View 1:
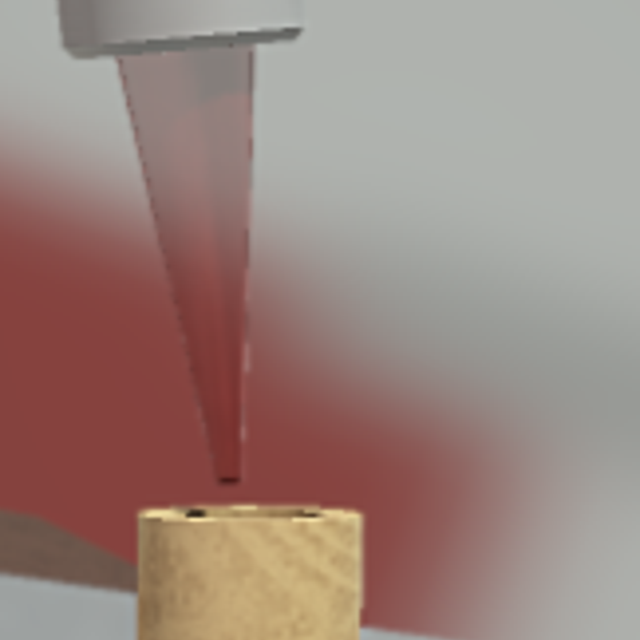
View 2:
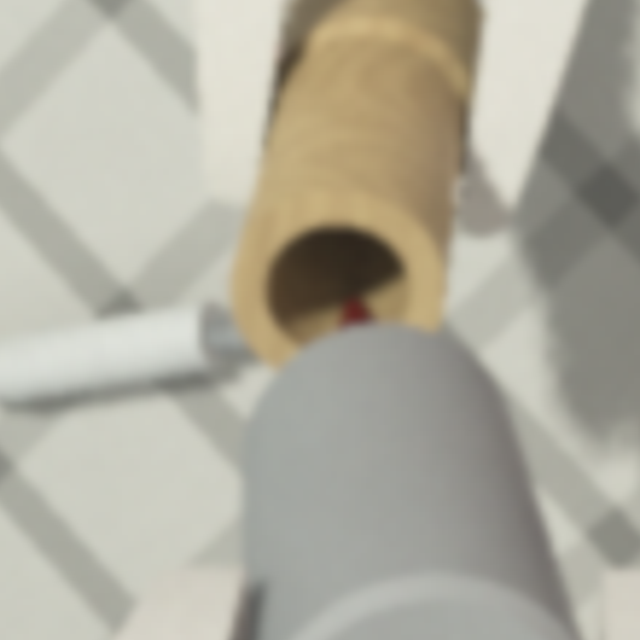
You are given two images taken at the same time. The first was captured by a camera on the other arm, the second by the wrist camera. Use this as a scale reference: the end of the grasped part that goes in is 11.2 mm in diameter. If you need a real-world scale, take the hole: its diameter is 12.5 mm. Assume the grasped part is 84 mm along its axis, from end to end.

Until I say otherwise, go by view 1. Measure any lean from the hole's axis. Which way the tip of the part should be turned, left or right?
It should be turned to the left.

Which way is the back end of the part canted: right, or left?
It's canted left.

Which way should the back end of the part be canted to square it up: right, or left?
It should be canted right.

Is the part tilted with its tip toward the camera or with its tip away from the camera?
It's tilted 10° with its tip away from the camera.

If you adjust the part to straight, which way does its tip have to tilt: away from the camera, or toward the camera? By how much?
Toward the camera, 10 degrees

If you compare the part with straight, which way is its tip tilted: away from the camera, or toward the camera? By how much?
Away from the camera, 10 degrees

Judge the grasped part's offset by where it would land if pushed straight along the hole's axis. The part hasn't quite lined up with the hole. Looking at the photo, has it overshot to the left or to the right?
It has overshot to the left.
